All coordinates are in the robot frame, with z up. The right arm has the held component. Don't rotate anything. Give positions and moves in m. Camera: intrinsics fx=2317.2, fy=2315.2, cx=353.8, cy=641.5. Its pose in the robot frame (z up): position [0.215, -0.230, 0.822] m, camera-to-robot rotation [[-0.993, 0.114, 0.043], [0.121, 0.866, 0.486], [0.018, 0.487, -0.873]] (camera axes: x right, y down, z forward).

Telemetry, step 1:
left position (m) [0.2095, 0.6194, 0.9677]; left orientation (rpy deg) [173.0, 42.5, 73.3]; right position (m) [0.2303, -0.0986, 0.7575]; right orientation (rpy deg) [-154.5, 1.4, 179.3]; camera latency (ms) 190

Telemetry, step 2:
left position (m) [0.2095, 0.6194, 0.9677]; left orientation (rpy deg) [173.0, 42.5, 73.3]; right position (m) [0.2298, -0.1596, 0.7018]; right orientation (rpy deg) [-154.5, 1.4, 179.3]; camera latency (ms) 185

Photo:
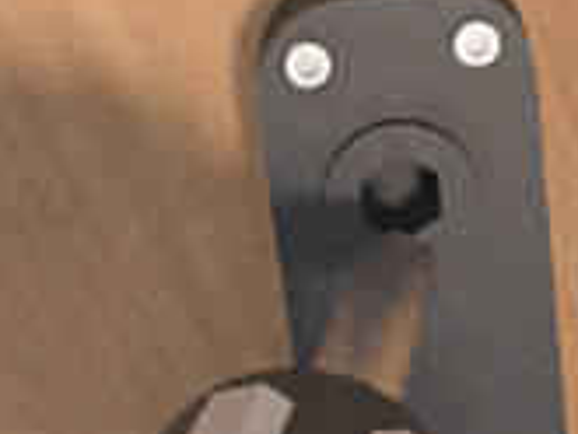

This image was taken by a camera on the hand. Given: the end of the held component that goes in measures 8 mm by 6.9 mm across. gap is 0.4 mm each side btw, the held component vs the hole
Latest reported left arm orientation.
[173.0, 42.5, 73.3]
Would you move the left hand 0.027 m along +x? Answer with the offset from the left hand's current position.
[0.0270, 0.0000, 0.0000]
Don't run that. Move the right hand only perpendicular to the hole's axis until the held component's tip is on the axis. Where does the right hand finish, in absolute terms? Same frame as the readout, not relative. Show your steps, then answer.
Now at [0.2298, -0.1596, 0.7018]
Move by [-0.0008, -0.0035, 0.0000]
x: 0.2298 - 0.0008 = 0.2290
y: -0.1596 - 0.0035 = -0.1631
z: 0.7018 + 0.0000 = 0.7018
Answer: [0.2290, -0.1631, 0.7018]
